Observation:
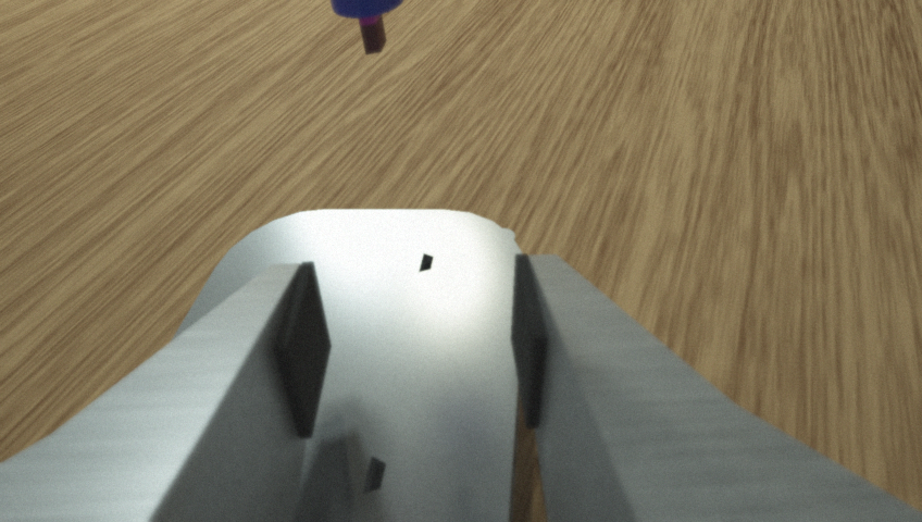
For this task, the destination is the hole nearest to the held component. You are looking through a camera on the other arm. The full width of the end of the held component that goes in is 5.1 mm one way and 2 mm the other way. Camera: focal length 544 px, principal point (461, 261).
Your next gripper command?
Tilt the held component's back end 2° left, pivoting on its tip. Then slide it straight in.
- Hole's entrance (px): (426, 262)
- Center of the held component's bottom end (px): (377, 47)
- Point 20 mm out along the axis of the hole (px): (408, 185)
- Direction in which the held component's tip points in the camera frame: [0.07, 0.69, 0.72]
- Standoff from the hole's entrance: 45.3 mm
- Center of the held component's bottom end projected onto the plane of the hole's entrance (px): (426, 263)
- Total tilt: 2°
